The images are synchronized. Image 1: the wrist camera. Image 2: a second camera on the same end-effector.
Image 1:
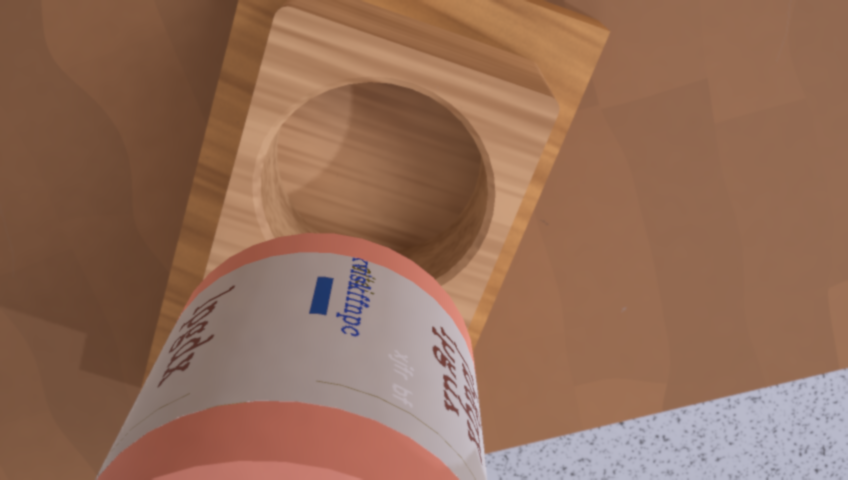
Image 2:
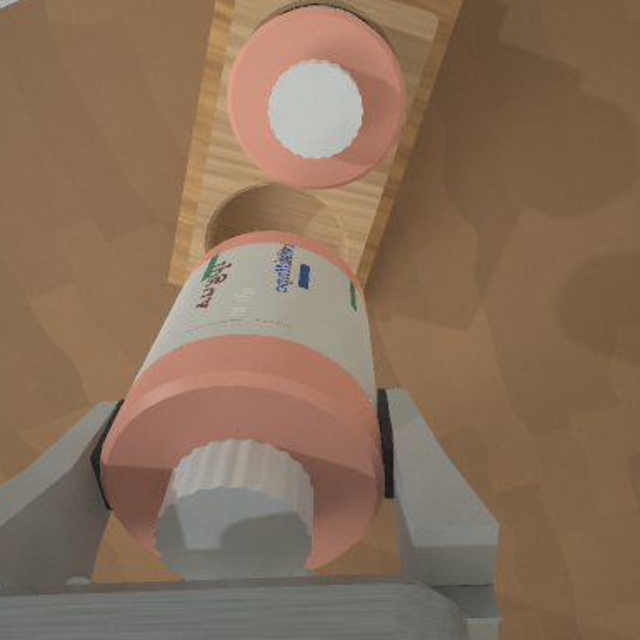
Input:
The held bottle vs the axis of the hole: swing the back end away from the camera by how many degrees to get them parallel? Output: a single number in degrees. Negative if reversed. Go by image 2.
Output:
0
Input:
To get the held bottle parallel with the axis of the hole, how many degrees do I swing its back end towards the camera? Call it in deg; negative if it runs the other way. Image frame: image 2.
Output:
0
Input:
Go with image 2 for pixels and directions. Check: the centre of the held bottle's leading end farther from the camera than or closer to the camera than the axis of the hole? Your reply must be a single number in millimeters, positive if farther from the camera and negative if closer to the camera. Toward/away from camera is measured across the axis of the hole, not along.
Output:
-12.3
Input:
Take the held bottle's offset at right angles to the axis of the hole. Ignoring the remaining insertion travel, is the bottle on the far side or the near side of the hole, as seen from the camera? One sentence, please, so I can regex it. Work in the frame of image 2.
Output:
It is on the near side.
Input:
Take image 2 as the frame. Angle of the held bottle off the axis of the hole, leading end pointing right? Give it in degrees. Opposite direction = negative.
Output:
0
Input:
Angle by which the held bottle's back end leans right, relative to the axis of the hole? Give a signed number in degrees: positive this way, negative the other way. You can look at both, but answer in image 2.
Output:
0
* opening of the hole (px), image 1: (374, 196)
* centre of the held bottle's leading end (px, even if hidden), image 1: (324, 365)
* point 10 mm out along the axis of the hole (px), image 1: (372, 209)
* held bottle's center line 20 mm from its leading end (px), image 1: (314, 420)
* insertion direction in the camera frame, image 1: [0.00, -0.41, 0.91]
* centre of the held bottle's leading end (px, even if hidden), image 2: (274, 312)
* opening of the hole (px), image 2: (276, 251)
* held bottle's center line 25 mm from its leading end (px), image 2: (267, 355)
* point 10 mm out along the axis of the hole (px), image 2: (274, 260)
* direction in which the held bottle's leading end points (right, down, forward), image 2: [0.00, -0.41, 0.91]
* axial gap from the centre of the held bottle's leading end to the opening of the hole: 73.5 mm
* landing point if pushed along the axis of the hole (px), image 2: (289, 229)
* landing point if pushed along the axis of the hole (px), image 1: (349, 231)
